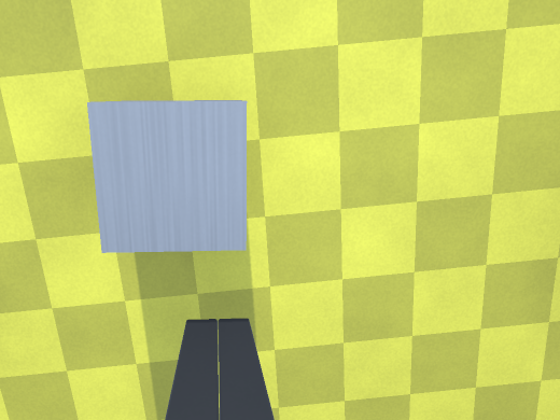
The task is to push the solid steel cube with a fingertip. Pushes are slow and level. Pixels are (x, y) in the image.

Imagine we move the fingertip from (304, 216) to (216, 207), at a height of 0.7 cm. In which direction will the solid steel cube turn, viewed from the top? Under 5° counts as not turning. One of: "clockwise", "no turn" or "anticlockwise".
clockwise
